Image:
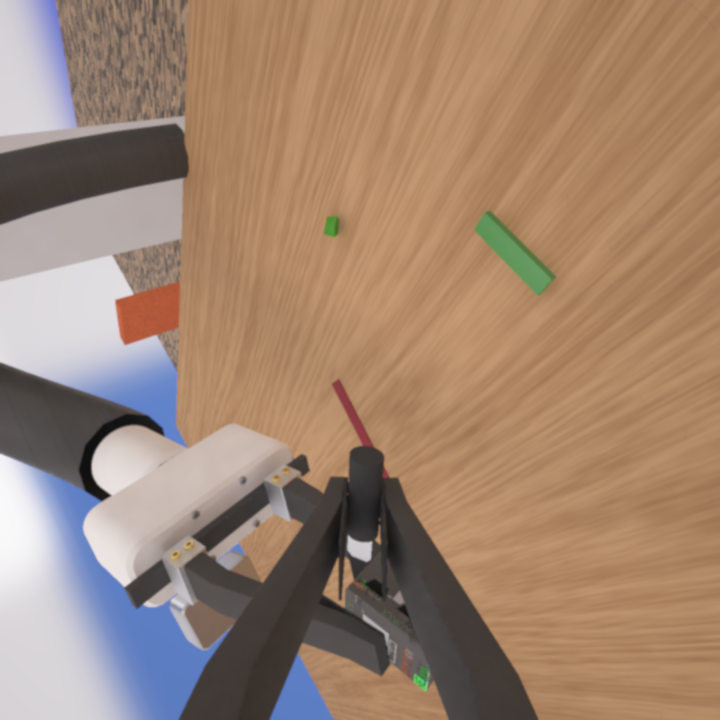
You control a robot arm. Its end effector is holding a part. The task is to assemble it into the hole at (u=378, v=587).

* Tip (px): (361, 556)
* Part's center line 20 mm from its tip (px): (363, 518)
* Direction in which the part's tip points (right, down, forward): [-0.04, 0.89, 0.45]
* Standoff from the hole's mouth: 24 mm
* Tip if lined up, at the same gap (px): (380, 550)
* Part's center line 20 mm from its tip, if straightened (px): (361, 522)
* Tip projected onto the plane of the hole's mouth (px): (360, 592)

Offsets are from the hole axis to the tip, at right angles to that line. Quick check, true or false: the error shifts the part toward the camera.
True

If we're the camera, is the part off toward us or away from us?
toward us

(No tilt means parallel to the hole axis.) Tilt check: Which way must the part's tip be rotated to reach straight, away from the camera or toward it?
The tip must be rotated 6° away from the camera.

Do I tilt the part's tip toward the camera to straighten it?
No.

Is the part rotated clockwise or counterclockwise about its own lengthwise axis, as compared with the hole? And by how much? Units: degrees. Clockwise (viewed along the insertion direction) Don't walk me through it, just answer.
Counterclockwise, 14 degrees
